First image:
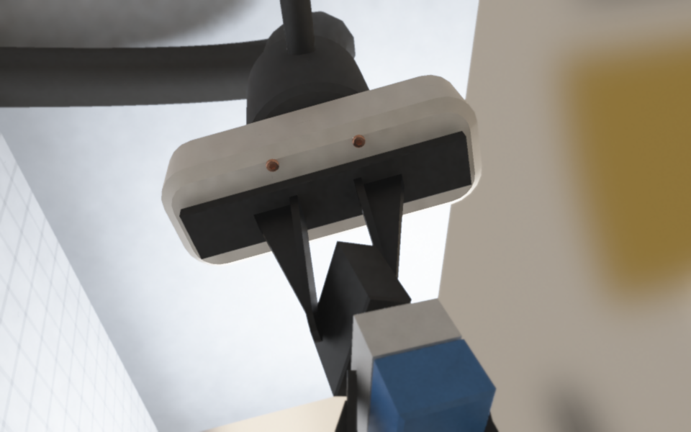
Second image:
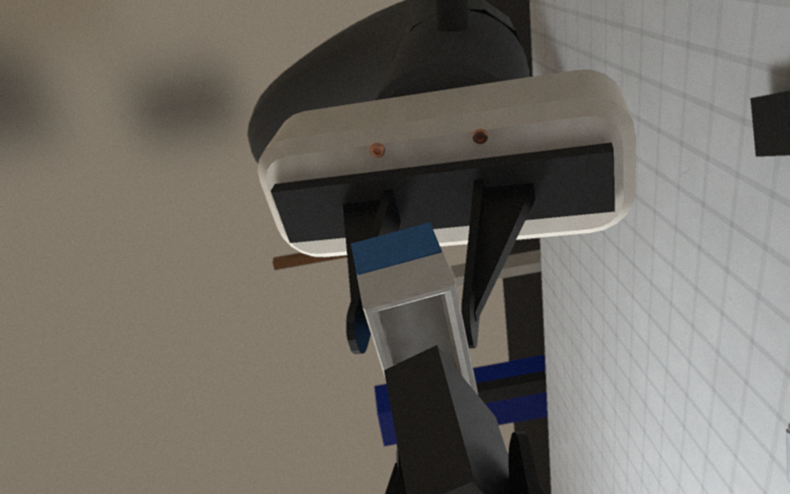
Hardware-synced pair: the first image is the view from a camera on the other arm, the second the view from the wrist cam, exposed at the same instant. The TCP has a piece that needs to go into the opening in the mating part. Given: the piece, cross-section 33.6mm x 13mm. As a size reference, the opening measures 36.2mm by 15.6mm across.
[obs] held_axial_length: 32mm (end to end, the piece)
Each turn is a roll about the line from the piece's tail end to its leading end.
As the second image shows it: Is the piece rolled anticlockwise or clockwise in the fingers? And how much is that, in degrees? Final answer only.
31 degrees anticlockwise
